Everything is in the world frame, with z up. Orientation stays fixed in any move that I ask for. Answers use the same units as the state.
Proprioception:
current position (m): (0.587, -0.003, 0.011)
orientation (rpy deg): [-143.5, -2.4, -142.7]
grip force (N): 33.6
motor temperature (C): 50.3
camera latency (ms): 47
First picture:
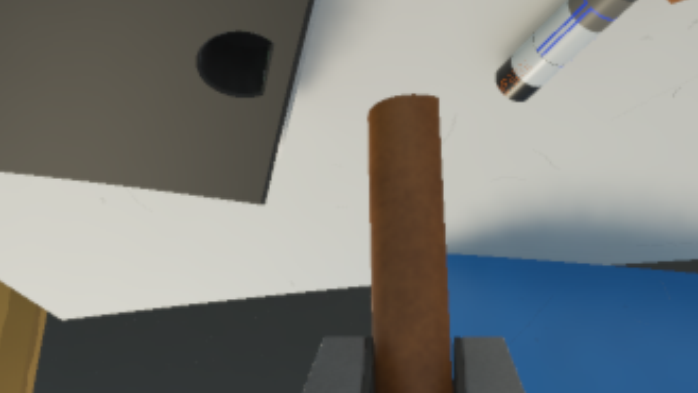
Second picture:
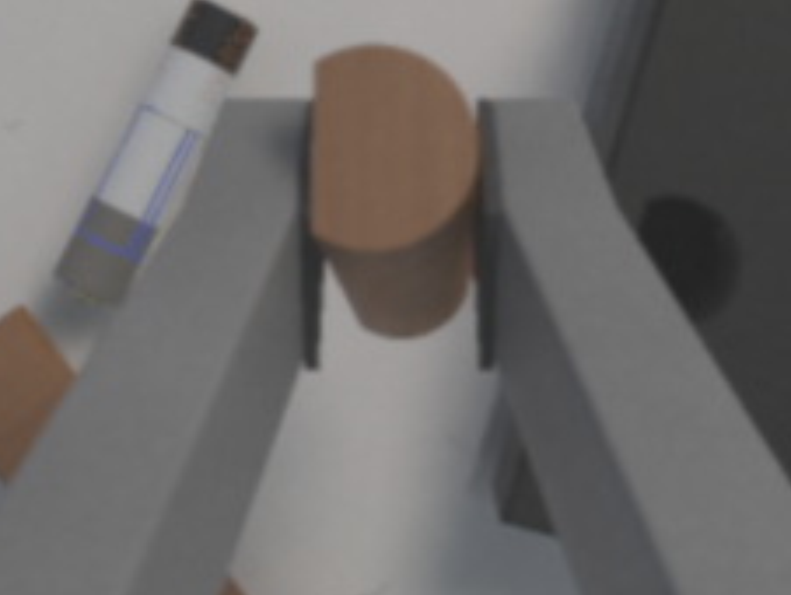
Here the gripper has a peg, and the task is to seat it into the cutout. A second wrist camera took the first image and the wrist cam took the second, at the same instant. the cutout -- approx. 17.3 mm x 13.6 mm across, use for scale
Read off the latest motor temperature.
50.3 C

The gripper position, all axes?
(0.587, -0.003, 0.011)
